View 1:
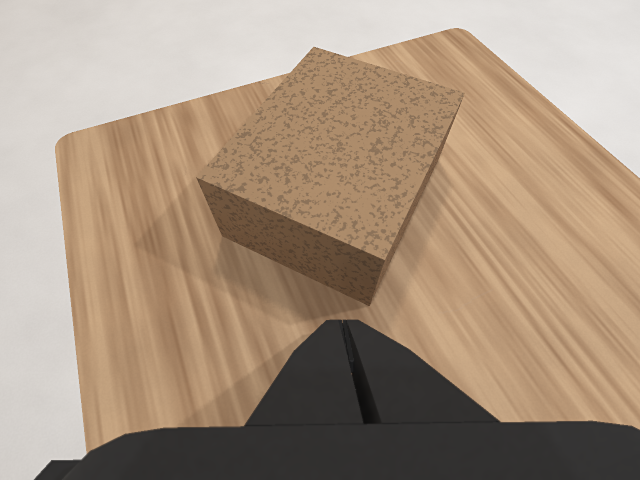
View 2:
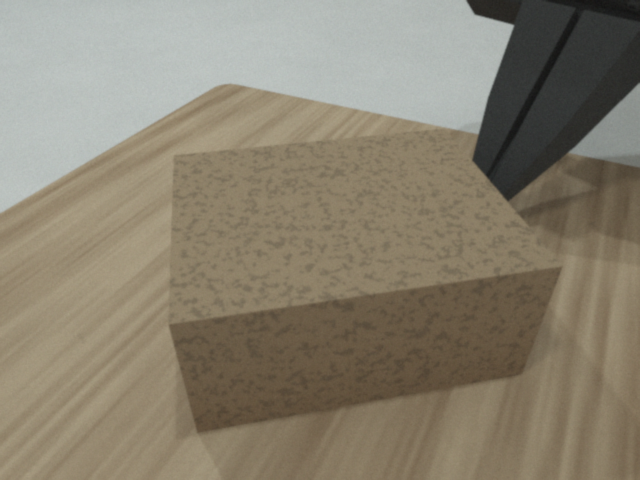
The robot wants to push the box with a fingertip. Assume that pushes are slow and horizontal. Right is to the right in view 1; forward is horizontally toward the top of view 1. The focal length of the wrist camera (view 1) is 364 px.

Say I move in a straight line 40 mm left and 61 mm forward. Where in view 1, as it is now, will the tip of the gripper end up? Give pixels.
(258, 206)

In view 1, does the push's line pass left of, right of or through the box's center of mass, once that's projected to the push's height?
Left of it

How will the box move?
It slides, and turns clockwise by about 20° (seen from above).

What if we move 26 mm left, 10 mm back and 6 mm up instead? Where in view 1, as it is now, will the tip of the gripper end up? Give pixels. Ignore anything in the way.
(277, 344)

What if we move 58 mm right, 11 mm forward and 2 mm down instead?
(472, 302)

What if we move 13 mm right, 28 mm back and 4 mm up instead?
(380, 394)

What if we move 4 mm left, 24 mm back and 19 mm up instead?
(334, 375)

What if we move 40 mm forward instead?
(339, 242)
